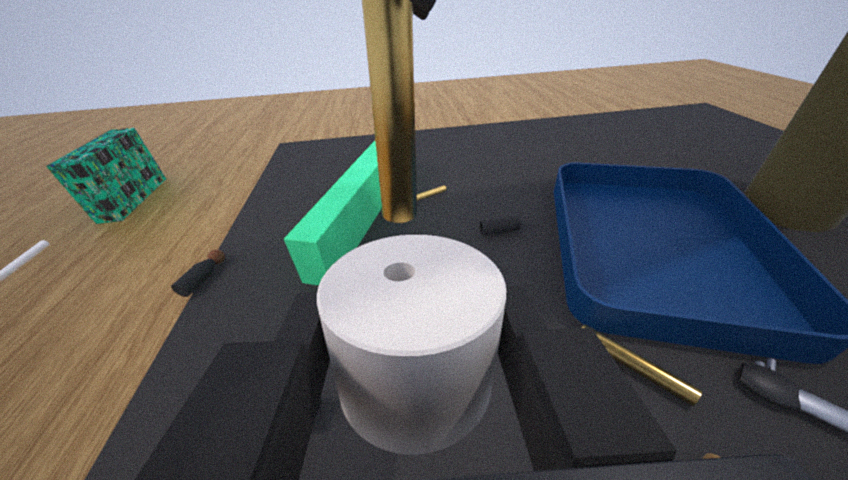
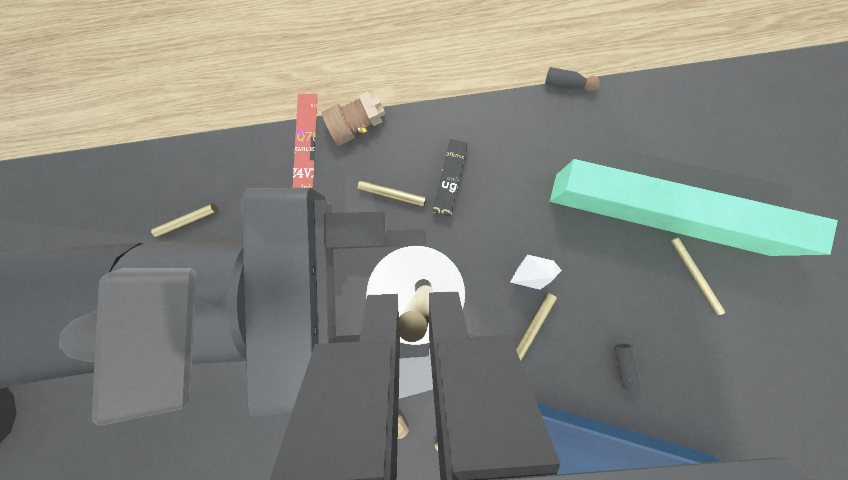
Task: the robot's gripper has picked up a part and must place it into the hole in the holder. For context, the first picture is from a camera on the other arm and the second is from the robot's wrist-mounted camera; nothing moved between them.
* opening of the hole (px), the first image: [399, 271]
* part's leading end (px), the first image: [399, 213]
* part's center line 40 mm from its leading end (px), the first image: [390, 56]
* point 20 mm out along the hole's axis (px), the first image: [396, 216]
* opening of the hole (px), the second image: [423, 287]
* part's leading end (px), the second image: [425, 295]
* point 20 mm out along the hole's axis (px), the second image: [424, 292]
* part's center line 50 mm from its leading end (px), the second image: [416, 316]
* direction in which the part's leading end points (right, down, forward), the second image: [0.04, 0.01, 1.00]
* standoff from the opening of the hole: 21 mm
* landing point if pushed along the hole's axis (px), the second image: [423, 289]
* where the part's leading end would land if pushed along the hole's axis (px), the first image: [402, 270]
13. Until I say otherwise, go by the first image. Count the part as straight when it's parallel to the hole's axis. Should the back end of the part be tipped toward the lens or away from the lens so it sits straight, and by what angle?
Away from the lens, 6.2°
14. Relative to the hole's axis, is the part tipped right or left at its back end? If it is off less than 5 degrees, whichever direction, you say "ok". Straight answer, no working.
ok
